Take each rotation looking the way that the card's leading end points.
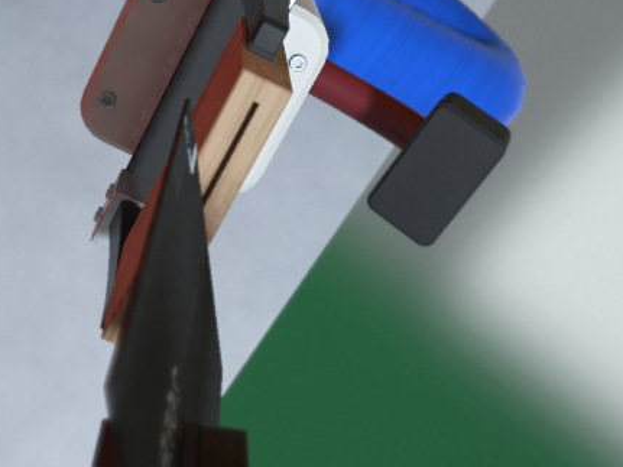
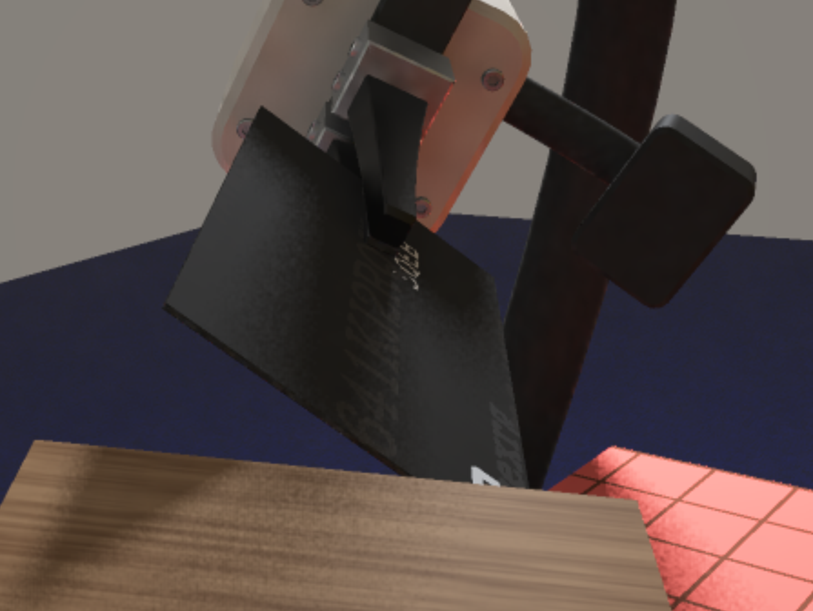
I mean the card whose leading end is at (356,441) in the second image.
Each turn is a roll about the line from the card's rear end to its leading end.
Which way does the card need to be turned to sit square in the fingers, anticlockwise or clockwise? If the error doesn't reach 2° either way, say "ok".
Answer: clockwise
